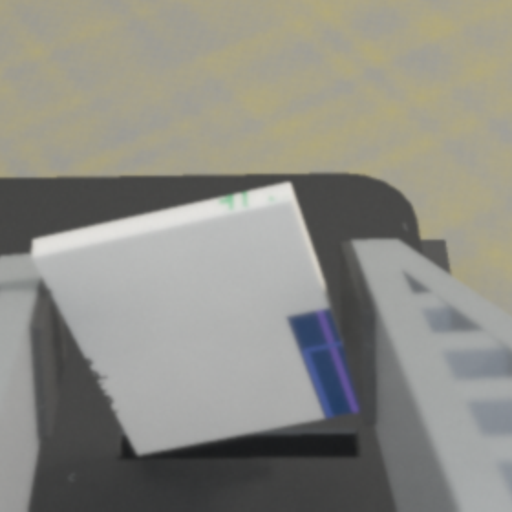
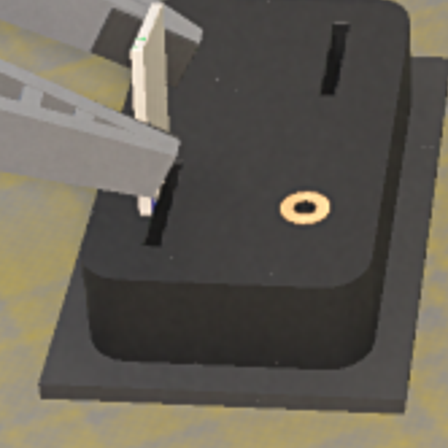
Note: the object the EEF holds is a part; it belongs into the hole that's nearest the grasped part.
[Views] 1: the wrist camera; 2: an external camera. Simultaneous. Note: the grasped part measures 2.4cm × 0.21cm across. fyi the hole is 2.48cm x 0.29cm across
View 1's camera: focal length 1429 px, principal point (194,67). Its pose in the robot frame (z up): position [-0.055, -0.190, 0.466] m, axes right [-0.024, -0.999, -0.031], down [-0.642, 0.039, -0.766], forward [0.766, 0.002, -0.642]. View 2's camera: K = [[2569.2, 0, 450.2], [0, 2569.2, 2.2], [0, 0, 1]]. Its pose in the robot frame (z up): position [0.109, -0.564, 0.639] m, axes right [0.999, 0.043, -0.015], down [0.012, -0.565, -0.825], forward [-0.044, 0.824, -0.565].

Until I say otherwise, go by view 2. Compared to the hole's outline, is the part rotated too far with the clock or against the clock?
against
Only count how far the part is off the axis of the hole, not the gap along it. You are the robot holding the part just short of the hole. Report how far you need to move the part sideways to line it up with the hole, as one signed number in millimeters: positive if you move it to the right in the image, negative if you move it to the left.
+1 mm
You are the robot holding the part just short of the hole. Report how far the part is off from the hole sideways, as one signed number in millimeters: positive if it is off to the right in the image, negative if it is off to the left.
-1 mm
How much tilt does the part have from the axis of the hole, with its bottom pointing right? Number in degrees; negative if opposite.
-3
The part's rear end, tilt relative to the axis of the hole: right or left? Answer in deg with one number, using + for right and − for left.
3
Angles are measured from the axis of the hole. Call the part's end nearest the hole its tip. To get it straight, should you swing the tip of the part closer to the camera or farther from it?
farther
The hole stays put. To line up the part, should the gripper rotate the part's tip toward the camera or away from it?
Rotate the tip 14° away from the camera.
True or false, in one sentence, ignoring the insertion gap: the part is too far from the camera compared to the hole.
False, it is not too far from the camera.
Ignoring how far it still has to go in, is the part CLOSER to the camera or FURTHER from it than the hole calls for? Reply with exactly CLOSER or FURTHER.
CLOSER
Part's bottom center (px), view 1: (249,425)
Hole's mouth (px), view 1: (238,443)
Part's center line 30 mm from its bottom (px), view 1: (165,233)
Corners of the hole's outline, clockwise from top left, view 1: (121,433), (355,431), (357,454), (119,456)
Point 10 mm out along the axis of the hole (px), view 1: (236,384)
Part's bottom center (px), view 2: (155,187)
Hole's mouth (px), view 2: (163,202)
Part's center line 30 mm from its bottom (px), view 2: (147,36)
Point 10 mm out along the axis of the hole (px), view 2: (159,160)
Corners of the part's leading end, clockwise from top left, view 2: (159,161), (170,161), (151,215), (139,215)
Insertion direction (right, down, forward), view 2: [0.02, 0.82, 0.56]
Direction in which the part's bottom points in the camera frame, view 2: [0.01, 0.94, 0.34]
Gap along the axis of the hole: 4 mm
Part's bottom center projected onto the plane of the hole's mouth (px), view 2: (157,206)
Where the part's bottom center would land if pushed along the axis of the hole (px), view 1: (250,450)
